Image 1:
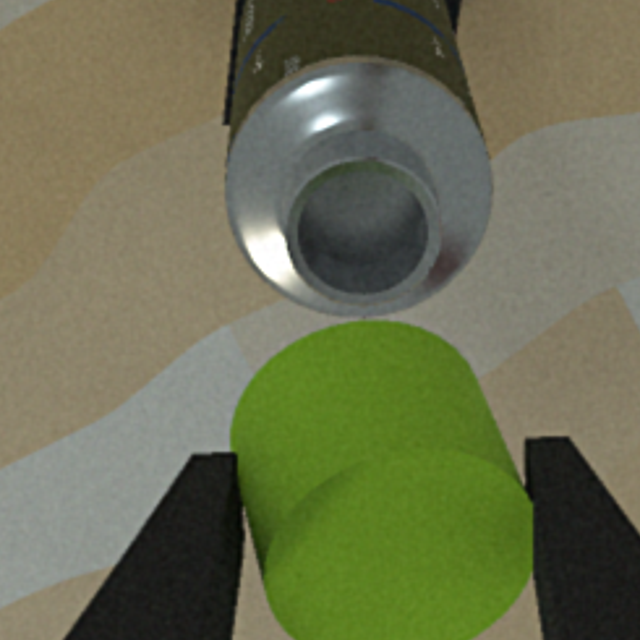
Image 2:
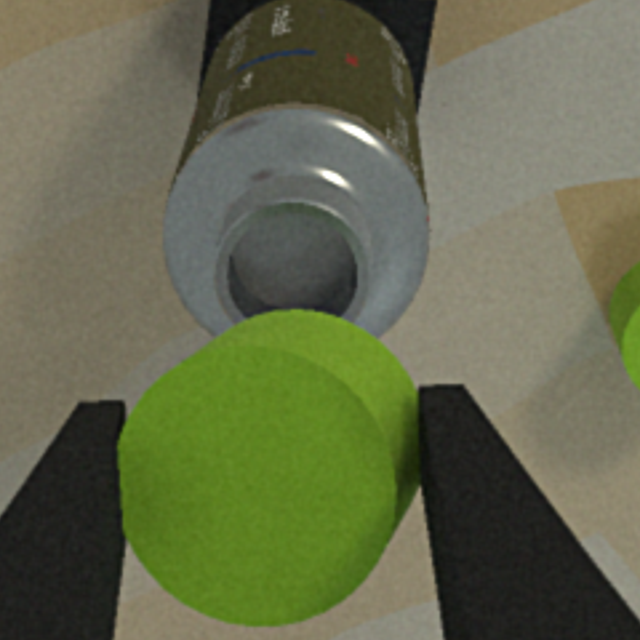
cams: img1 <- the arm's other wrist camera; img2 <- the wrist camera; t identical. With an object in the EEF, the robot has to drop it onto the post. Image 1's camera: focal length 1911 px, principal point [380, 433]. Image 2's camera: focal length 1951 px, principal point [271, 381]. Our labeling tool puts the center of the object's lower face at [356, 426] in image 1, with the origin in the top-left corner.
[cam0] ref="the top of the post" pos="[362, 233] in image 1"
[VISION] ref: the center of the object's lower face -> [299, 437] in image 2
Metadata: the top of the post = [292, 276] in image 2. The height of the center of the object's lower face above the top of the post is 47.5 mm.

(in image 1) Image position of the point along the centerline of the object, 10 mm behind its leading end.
[380, 494]

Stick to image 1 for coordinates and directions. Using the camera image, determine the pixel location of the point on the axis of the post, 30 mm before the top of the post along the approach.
[372, 340]

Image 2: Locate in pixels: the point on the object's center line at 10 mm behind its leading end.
[276, 462]

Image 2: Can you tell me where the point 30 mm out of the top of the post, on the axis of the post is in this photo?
[283, 373]

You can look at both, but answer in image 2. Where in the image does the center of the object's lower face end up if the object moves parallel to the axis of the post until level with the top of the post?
[310, 270]

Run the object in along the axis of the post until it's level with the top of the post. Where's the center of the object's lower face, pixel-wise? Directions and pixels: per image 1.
[344, 240]

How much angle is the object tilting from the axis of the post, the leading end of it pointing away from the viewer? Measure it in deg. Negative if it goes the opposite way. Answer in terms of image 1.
-11

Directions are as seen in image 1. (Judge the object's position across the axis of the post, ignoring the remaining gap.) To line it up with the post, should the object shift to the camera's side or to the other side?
the camera's side

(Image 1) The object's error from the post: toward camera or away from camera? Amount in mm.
Away from camera, 0.6 mm.

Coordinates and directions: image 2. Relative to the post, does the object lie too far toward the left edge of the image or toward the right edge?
It lies too far toward the right edge.

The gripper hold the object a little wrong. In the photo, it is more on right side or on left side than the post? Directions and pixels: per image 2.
Right side
